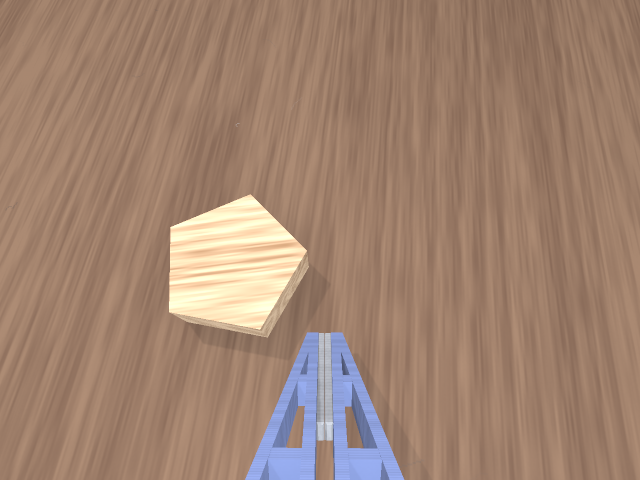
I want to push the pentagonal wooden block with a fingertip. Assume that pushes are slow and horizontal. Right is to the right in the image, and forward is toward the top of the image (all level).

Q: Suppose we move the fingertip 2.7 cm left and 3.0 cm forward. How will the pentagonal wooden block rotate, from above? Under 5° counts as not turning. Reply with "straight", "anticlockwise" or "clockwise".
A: anticlockwise

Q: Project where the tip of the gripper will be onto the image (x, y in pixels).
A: (255, 262)
